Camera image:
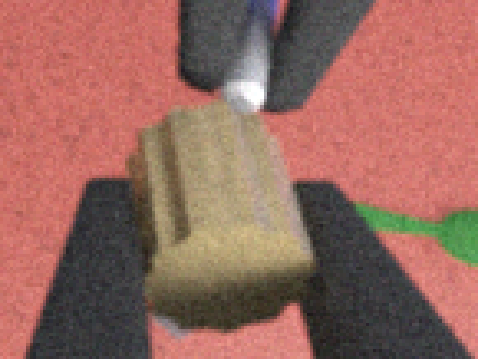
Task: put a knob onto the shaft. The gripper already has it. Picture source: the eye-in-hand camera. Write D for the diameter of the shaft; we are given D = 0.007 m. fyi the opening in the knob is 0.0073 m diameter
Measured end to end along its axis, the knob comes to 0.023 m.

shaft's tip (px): (239, 104)
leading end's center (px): (201, 160)
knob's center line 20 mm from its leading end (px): (223, 265)
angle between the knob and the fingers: 0°
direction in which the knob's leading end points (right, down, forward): [-0.01, -0.71, 0.71]
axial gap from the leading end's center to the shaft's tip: 15.6 mm
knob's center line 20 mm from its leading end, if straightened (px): (177, 269)
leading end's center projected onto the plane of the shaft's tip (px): (217, 88)
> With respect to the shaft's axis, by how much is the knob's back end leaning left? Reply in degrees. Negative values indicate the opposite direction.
-16
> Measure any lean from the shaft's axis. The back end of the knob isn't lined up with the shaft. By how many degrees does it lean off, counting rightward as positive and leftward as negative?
+16°
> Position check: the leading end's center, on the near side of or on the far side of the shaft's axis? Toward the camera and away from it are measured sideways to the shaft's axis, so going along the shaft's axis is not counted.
near side
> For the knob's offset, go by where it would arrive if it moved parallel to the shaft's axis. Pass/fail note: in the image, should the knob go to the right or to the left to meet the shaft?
To the right
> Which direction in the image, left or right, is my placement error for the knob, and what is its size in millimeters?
Left, 3.9 mm
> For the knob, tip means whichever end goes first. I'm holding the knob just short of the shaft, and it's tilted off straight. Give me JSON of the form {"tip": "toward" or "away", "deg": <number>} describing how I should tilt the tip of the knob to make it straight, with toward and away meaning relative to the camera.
{"tip": "toward", "deg": 6}
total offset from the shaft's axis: 4.6 mm
